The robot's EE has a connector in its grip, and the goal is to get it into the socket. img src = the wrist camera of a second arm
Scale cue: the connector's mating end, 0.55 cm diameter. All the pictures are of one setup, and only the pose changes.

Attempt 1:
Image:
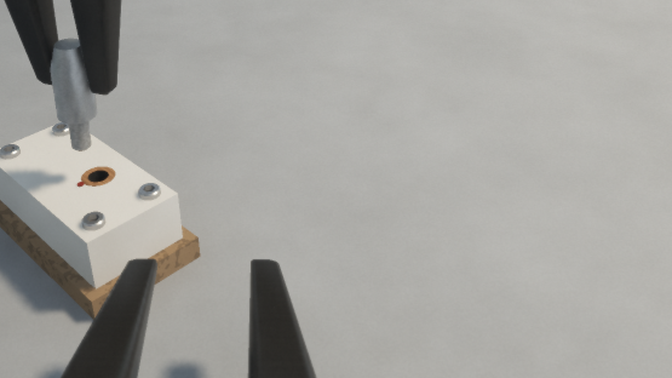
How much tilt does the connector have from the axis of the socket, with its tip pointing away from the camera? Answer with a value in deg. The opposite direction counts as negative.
2
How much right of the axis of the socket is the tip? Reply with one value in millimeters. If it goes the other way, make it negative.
-3.0

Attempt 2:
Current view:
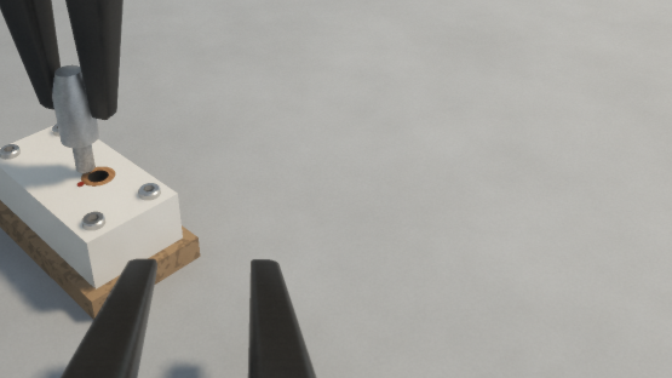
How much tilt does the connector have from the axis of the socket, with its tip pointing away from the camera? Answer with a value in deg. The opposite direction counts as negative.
0
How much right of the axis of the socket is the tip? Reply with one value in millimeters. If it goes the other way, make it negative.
-3.0

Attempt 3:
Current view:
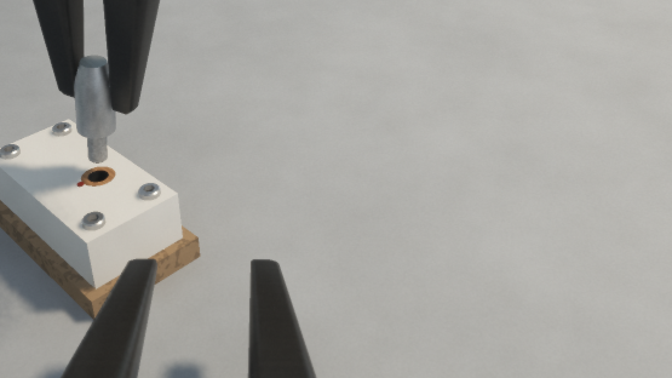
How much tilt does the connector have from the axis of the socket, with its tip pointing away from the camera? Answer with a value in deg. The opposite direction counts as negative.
5
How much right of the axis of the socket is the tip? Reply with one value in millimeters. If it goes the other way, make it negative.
0.7

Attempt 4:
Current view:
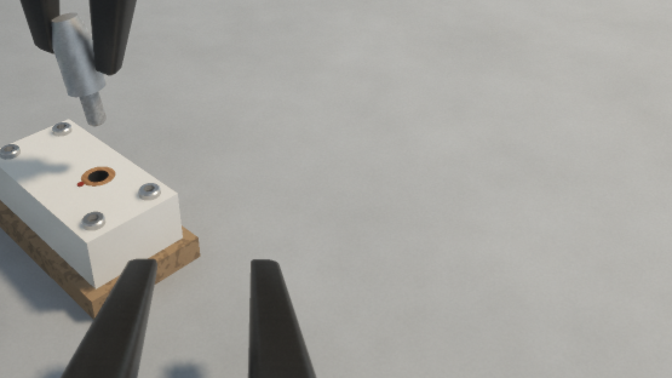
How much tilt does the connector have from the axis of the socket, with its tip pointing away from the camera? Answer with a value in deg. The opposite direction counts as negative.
-6
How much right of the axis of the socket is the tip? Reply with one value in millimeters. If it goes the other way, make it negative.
2.4

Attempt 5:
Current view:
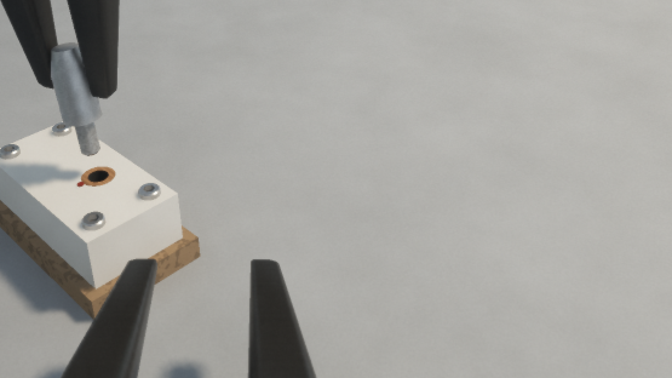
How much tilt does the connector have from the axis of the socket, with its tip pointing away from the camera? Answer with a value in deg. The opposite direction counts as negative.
-7
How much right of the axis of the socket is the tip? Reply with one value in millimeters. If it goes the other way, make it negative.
-0.7

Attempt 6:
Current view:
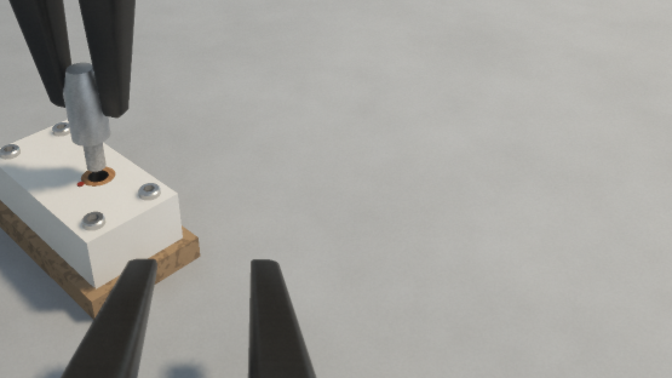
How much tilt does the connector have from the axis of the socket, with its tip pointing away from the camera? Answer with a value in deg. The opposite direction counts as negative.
0
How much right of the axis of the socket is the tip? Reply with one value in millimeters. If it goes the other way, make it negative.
0.0

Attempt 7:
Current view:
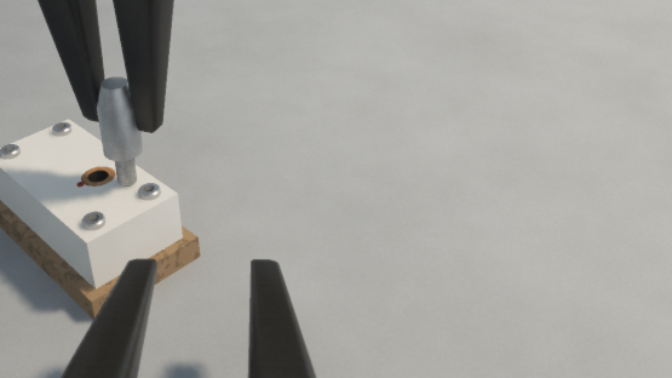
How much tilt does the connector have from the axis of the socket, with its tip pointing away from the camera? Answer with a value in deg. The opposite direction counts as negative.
1
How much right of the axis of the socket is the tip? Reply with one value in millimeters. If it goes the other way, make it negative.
7.8

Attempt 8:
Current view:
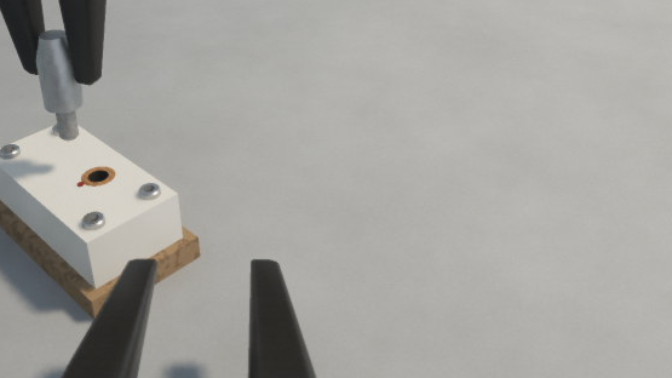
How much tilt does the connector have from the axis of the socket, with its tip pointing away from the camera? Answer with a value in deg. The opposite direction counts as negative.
0
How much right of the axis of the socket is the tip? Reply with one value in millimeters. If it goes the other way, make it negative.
-5.9
